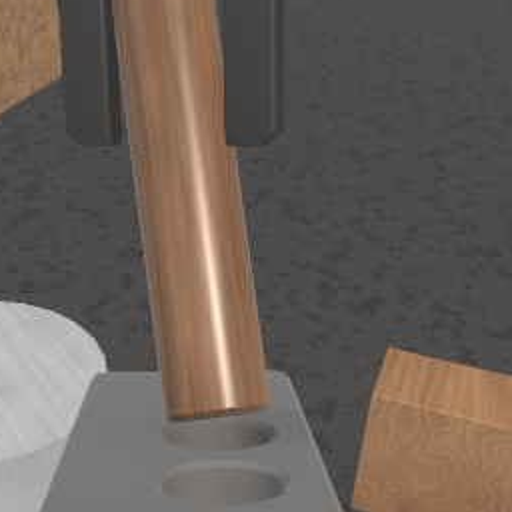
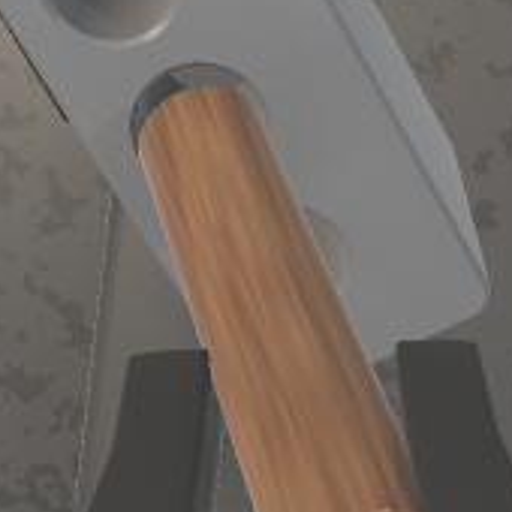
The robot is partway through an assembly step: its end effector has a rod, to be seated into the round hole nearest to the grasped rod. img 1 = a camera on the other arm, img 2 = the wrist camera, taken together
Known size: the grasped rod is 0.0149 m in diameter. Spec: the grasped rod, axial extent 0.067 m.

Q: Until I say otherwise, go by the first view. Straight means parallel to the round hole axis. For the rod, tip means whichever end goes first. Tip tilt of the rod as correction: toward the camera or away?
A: As correction, the tip should be tilted 17° away from the camera.
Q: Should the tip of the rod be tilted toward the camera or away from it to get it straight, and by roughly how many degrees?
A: Away from the camera, 17°
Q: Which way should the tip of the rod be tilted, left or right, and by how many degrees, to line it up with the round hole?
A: Left, 8 degrees
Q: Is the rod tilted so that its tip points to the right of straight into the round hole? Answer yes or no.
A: yes
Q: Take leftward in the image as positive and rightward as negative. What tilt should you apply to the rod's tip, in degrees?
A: 8°
